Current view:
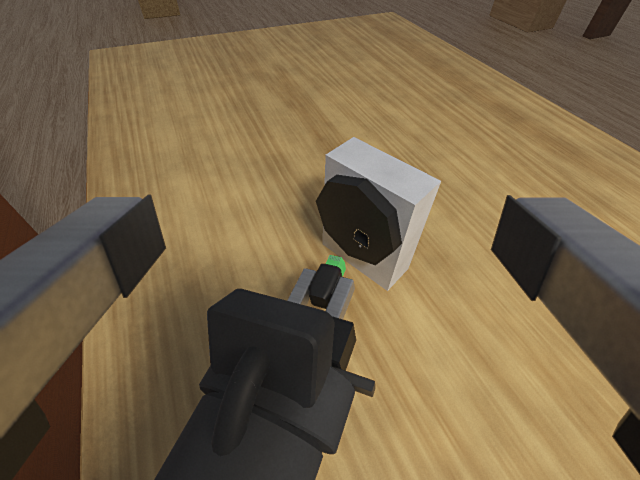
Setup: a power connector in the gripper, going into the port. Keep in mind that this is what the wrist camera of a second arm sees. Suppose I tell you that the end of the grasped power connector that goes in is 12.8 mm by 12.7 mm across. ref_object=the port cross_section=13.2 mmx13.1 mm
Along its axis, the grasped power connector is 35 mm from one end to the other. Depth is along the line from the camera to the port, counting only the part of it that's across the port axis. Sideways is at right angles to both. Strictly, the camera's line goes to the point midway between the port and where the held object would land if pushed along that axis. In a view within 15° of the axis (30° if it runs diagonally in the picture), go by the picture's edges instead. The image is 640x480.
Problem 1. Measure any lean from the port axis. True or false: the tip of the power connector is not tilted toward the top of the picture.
False

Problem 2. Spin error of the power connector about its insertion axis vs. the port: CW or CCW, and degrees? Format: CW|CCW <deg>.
CCW 9.5

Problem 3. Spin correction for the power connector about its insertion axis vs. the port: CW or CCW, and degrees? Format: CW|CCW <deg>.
CW 9.5

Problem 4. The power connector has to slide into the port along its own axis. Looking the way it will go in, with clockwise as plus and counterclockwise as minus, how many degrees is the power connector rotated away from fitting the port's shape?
-9.5°

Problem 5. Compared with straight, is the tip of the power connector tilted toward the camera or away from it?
The tip is tilted 6.9° away from the camera.

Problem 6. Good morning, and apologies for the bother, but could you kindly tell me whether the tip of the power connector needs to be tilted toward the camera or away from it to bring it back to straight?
Toward
